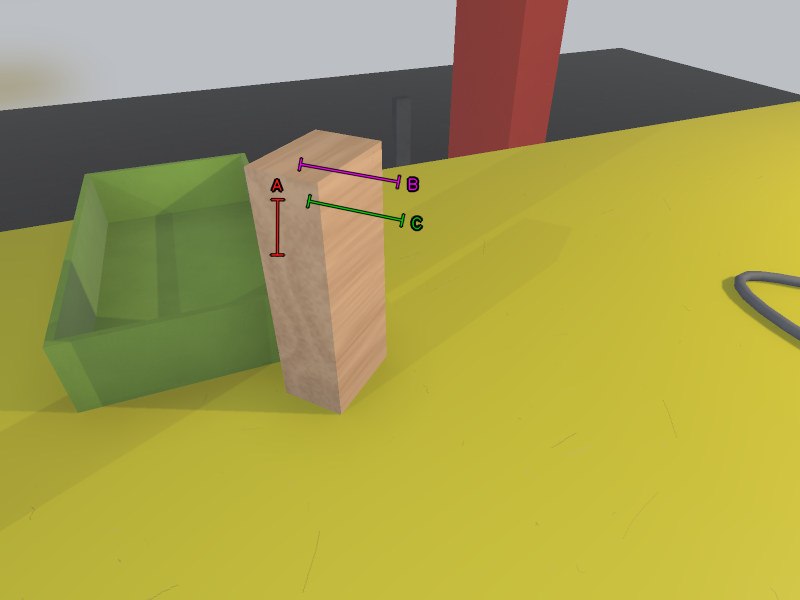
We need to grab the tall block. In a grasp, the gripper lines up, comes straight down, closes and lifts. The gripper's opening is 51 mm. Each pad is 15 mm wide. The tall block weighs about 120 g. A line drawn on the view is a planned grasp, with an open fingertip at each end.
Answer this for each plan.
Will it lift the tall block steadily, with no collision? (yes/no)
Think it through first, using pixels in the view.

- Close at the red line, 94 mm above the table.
Open fingertips: (277, 199) and (277, 254)
Way in: clear.
The fingers overlap it by 30 mm from their tips.
They meet a corner or a slope.
That's too steep for friction to hold.
Answer: no
